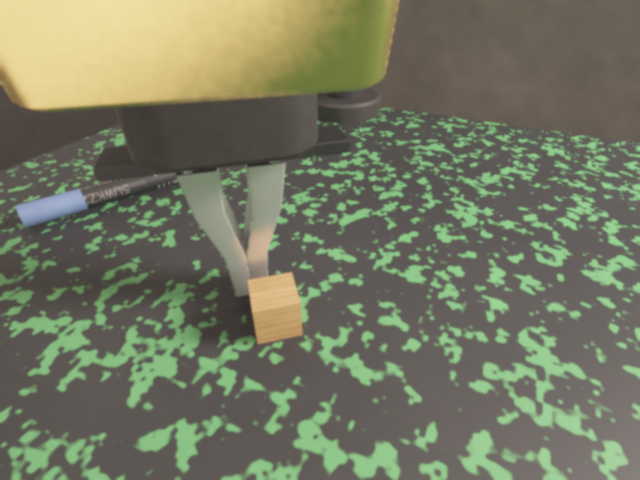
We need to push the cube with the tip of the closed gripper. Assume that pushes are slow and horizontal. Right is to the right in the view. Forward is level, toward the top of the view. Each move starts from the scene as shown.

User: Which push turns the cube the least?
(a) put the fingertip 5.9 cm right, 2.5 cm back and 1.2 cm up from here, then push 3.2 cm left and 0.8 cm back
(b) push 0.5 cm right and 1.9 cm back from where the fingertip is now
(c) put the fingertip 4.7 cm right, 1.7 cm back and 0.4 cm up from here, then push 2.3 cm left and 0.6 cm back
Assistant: (c)
